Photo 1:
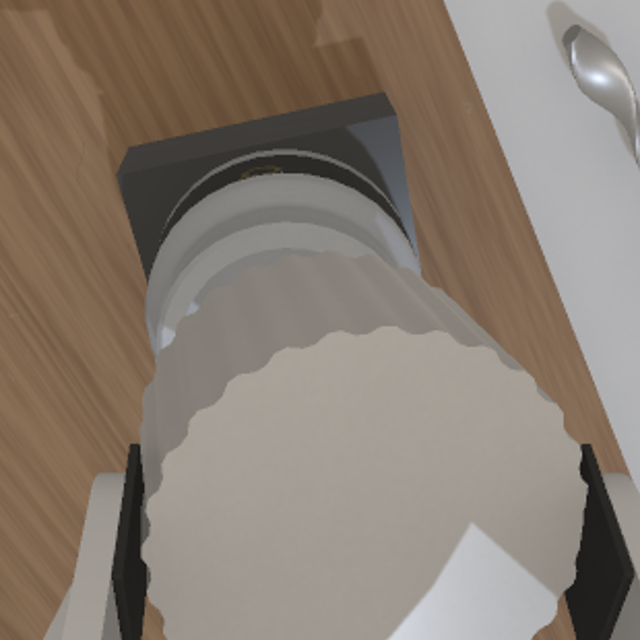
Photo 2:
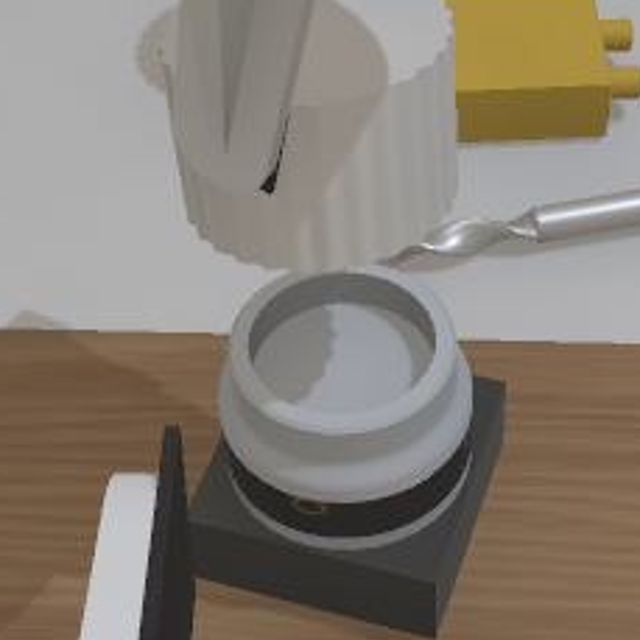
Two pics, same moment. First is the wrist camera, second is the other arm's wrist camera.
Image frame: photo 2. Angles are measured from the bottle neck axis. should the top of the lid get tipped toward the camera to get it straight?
yes

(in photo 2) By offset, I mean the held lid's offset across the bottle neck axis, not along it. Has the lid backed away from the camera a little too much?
Yes
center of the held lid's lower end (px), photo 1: (321, 427)
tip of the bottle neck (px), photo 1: (287, 351)
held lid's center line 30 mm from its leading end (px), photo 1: (370, 540)
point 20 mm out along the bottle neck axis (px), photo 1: (290, 410)
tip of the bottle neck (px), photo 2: (342, 340)
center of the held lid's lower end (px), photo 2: (321, 189)
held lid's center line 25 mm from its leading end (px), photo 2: (308, 60)
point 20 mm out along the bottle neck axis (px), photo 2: (336, 265)
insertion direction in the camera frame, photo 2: [0.02, 0.64, 0.77]
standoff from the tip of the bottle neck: 33.1 mm
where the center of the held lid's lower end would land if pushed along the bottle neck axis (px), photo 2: (331, 319)
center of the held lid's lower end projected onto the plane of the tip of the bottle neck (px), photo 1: (311, 325)
